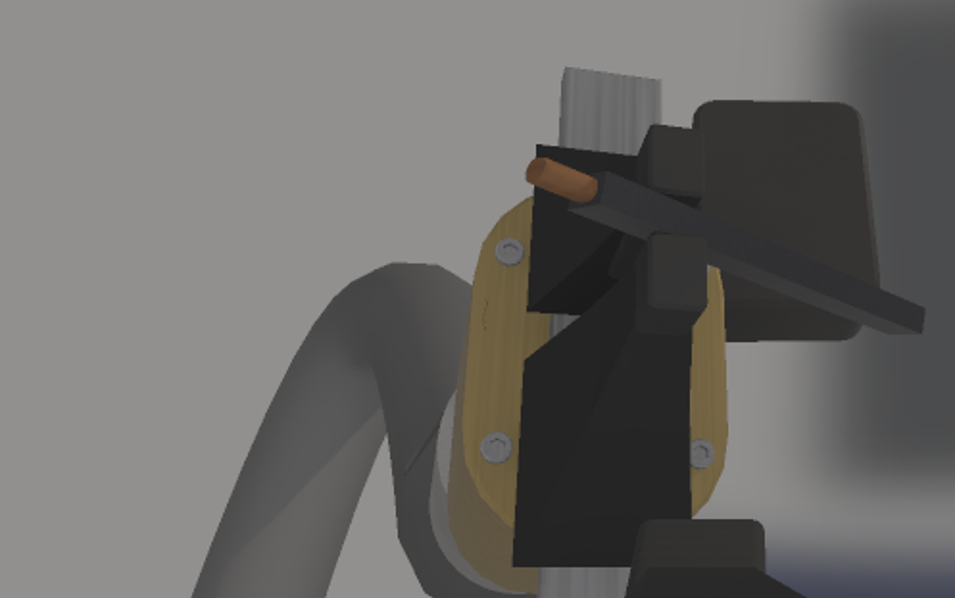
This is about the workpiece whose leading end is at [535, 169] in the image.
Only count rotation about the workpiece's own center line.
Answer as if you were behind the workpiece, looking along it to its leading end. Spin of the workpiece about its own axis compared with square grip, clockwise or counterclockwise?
Counterclockwise
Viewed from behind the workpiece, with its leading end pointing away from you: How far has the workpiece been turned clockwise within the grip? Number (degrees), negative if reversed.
-15
